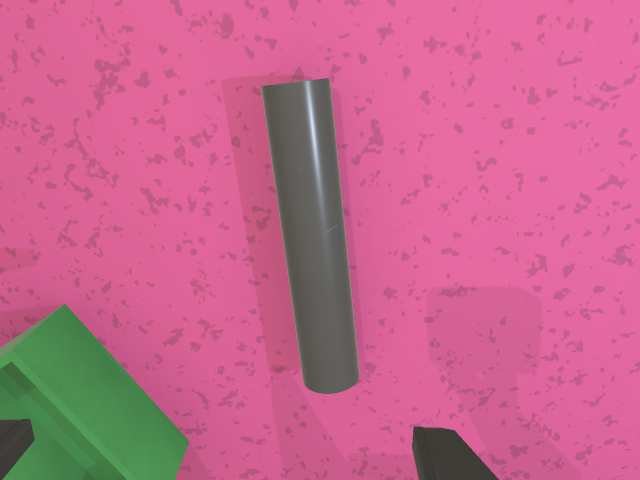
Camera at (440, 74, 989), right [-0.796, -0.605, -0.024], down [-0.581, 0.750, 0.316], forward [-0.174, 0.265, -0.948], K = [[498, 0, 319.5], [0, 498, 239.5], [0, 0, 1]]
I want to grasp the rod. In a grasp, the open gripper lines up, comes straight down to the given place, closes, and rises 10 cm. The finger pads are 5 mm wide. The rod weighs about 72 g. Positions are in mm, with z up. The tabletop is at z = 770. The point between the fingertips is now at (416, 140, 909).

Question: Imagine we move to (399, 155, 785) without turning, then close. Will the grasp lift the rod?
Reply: Yes.
